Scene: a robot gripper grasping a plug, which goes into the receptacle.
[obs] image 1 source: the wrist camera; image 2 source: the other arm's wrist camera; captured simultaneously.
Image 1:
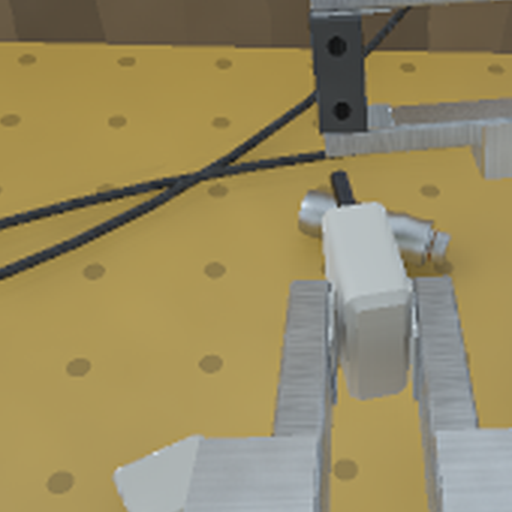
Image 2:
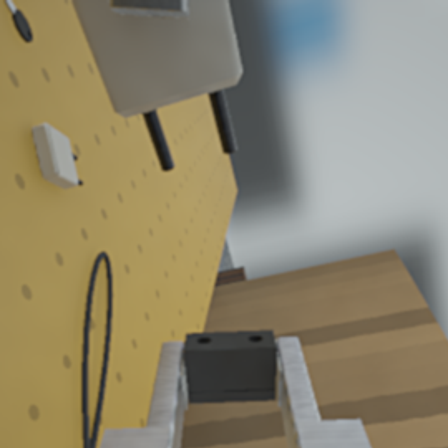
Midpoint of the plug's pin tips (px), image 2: (199, 160)
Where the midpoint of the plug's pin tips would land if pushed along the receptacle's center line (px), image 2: (210, 340)
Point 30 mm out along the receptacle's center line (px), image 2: (226, 259)
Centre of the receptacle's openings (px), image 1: (339, 79)
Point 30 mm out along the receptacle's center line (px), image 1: (338, 125)
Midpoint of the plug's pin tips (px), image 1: (339, 207)

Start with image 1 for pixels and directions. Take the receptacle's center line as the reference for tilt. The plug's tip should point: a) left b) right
b

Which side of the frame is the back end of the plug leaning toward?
Right
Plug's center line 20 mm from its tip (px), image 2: (176, 83)
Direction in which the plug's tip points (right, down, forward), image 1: [-0.23, -0.79, 0.56]

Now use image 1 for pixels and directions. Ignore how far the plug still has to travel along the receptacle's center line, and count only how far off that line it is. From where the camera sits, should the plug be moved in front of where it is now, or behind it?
in front

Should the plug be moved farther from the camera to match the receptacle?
No
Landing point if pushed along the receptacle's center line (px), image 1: (341, 103)

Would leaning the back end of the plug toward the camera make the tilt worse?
No

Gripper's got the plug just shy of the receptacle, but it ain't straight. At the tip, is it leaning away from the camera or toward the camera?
Toward
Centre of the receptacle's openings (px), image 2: (229, 339)
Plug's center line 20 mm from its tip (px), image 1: (356, 267)

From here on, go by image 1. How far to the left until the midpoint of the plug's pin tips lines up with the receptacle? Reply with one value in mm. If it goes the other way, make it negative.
1
